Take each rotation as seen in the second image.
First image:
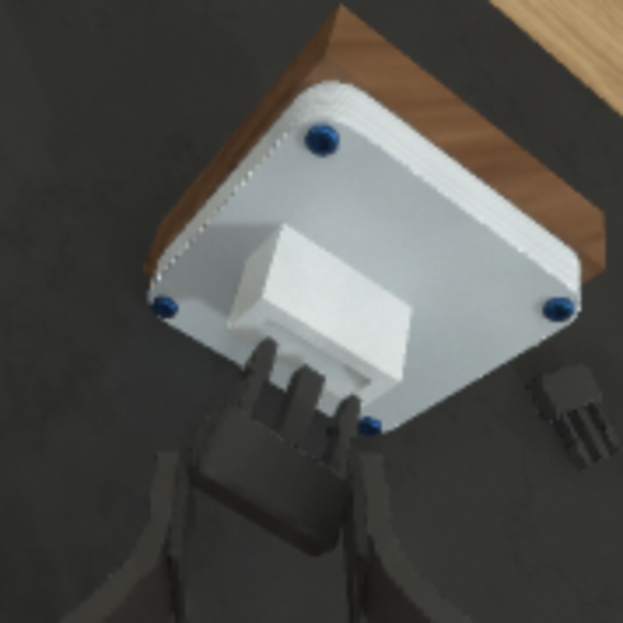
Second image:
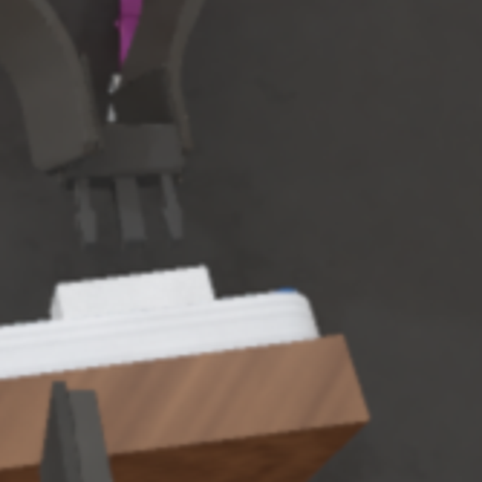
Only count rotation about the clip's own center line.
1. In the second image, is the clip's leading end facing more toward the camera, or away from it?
Toward
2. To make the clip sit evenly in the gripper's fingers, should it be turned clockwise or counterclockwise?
Clockwise
